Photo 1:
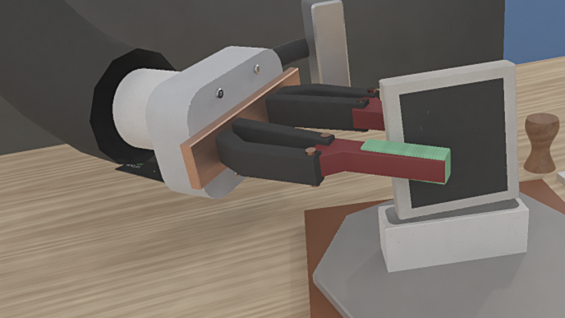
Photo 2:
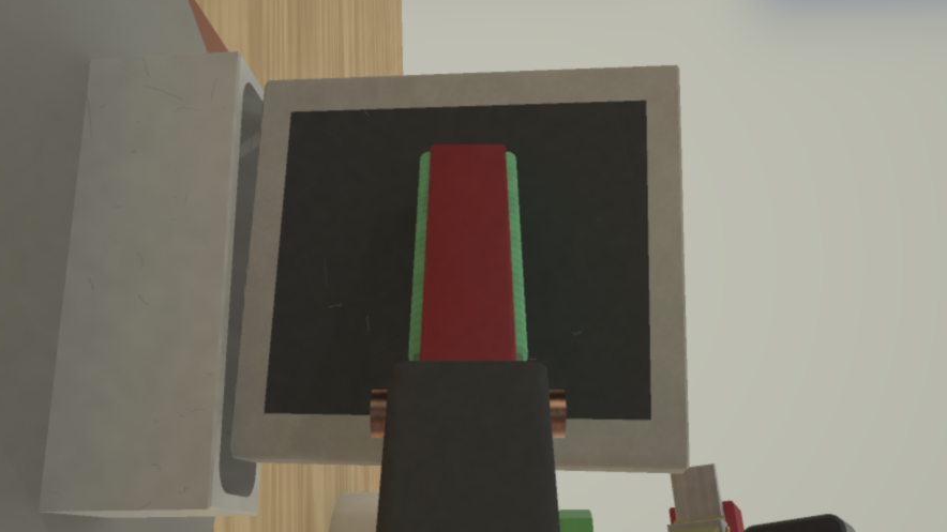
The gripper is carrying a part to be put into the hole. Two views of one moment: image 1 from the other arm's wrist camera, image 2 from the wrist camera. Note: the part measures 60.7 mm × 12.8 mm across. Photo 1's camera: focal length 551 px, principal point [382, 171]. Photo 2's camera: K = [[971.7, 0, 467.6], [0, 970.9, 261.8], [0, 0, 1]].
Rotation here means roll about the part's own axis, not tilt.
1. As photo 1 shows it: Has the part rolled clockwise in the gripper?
No
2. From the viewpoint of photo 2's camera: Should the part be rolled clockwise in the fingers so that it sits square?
Yes
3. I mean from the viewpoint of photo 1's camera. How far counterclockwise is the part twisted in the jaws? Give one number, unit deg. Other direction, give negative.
+32
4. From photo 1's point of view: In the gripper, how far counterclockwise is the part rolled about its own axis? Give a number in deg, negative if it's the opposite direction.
+32
